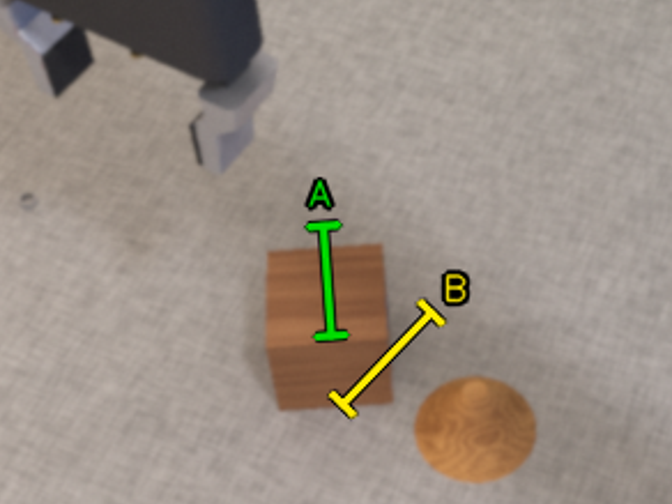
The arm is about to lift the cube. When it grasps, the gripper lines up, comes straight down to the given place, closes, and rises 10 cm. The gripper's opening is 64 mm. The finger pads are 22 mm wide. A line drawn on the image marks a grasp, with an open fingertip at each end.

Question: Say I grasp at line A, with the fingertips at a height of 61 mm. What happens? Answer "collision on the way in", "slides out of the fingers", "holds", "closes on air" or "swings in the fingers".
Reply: closes on air
